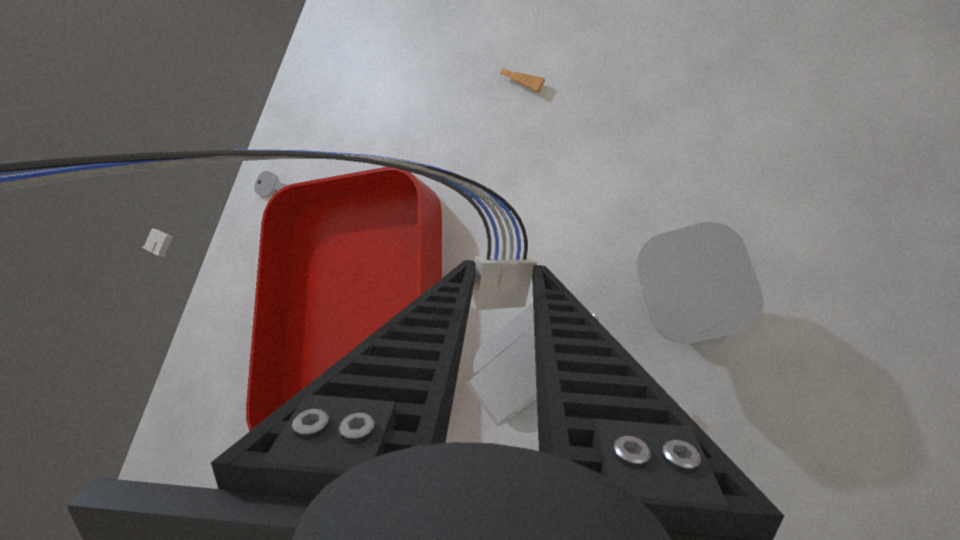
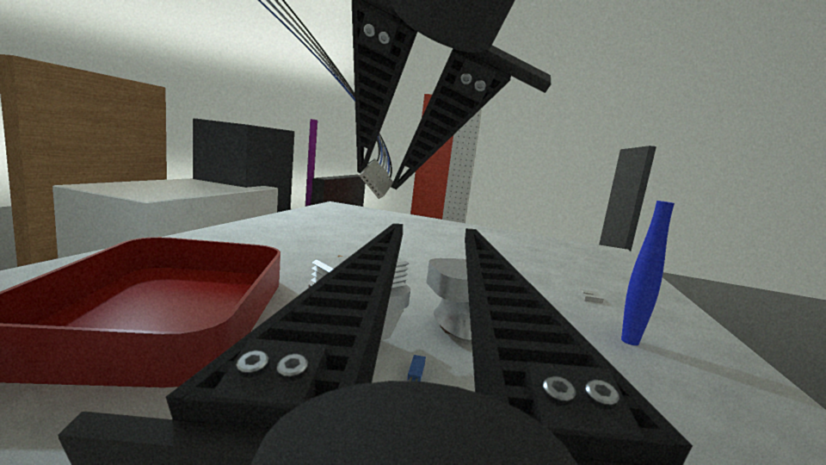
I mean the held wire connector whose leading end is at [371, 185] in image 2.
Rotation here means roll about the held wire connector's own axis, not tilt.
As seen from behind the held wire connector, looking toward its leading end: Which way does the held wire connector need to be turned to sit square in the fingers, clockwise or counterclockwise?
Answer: Clockwise

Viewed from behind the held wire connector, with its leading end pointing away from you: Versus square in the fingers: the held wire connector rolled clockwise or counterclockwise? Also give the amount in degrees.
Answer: 29 degrees counterclockwise

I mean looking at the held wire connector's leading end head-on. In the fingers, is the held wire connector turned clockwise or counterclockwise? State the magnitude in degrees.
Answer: 29 degrees clockwise
